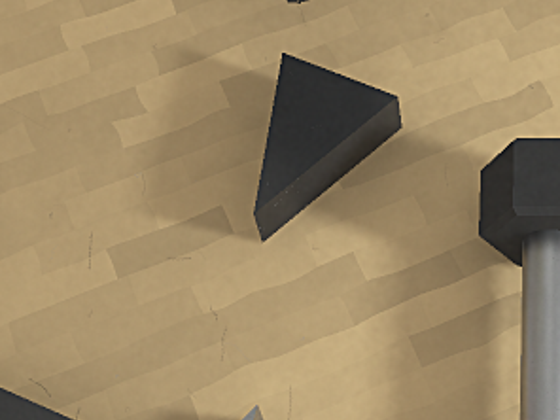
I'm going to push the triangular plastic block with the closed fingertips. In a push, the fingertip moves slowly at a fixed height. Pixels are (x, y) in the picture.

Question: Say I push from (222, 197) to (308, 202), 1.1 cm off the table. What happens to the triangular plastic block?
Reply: It slides, and turns counterclockwise by about 30° (seen from above).
